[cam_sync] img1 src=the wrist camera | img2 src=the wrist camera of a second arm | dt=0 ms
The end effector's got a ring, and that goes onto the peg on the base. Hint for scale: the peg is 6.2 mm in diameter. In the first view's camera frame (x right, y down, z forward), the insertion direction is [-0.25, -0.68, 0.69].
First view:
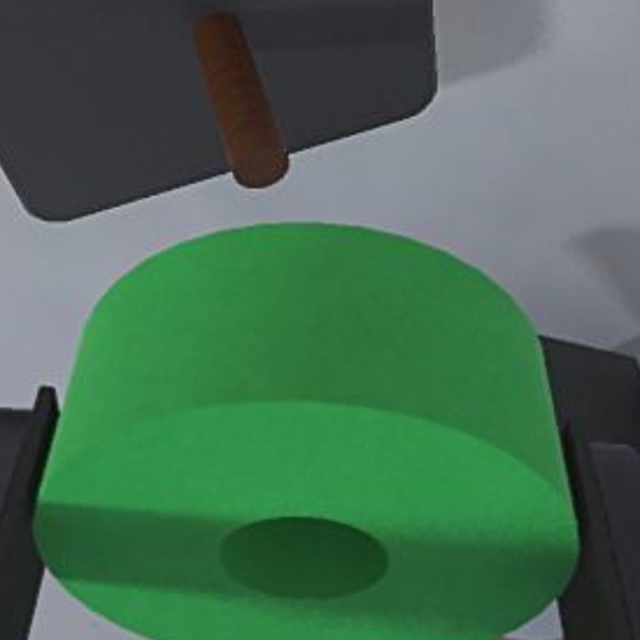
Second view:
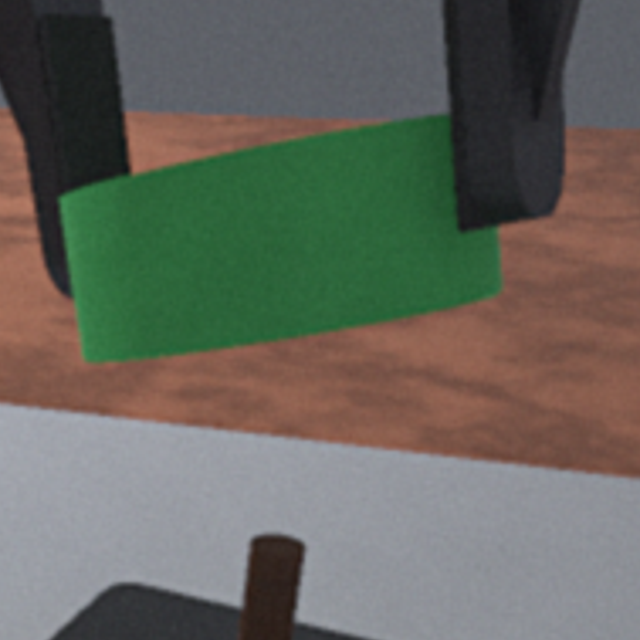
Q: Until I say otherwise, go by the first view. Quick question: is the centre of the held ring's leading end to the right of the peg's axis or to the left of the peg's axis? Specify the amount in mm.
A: Left, 1.9 mm
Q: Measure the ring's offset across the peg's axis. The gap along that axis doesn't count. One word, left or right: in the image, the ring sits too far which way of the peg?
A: left
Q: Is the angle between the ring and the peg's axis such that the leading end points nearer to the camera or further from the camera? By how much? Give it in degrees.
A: Further, 8°
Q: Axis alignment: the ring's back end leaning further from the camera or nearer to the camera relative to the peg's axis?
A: Nearer
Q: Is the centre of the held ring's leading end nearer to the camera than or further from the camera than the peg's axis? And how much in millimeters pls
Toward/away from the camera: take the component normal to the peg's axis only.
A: Further, 2.4 mm
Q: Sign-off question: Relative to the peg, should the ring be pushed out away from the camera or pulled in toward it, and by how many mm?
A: In toward the camera, 2.4 mm
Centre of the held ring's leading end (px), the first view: (309,383)
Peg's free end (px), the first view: (261,168)
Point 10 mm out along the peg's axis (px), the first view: (284,238)
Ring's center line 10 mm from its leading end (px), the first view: (305,485)
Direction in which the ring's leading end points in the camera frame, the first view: [0.04, -0.64, 0.76]
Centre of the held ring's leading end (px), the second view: (283,327)
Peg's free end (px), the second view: (277,544)
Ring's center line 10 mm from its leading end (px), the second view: (273,225)
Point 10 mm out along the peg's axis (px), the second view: (289,459)
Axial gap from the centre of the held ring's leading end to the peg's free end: 24.6 mm
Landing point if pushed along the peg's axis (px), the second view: (254,548)
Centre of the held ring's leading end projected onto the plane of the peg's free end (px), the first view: (249,188)
